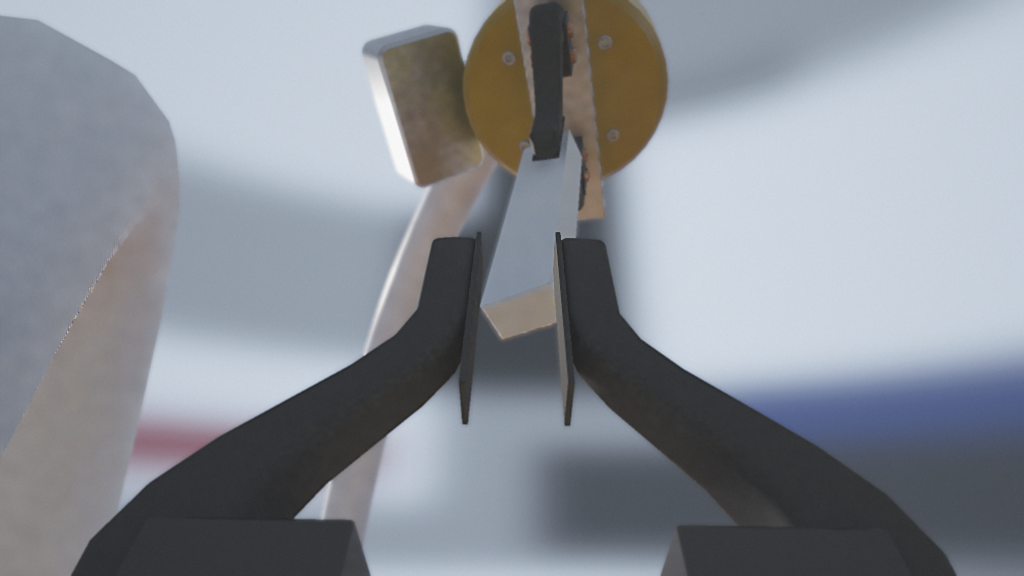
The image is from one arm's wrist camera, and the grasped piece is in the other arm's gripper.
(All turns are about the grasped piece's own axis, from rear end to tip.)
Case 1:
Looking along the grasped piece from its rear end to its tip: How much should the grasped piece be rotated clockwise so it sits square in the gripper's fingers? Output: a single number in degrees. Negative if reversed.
-17.0
